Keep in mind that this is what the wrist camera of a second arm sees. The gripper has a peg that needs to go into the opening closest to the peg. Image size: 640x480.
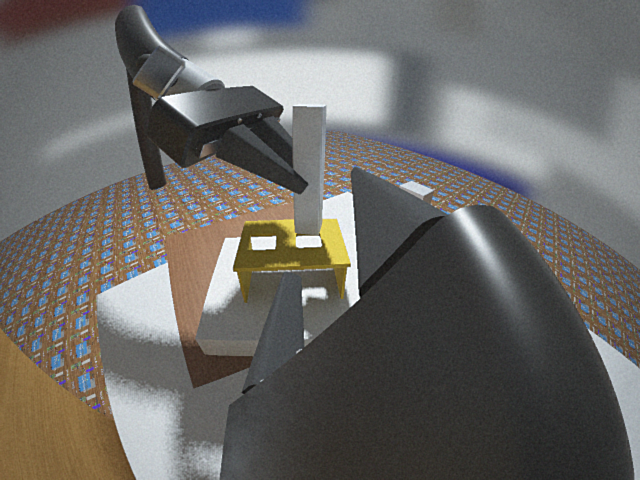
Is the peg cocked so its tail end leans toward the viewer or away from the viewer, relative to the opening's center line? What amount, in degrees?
0°
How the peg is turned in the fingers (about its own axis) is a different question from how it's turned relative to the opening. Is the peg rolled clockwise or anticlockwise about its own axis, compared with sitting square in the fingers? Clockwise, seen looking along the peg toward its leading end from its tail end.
anticlockwise
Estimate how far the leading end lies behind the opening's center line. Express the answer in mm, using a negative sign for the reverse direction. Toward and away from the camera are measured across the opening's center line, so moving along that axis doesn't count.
-0.2
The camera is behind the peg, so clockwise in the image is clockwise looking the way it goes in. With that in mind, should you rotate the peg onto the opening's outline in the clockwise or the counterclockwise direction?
Rotate it in the counterclockwise direction.
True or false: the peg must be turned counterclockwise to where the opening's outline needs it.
True
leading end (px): (308, 227)
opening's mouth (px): (308, 239)
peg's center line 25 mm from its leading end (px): (308, 205)
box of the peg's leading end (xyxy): [293, 220, 322, 235]
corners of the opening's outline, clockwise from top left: (295, 232), (319, 232), (322, 246), (296, 247)
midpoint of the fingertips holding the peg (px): (311, 183)
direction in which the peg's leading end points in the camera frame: [-0.03, 0.82, 0.57]
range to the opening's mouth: 25.9 cm
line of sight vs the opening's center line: 55°
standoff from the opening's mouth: 14.6 mm
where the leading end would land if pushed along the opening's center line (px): (308, 239)
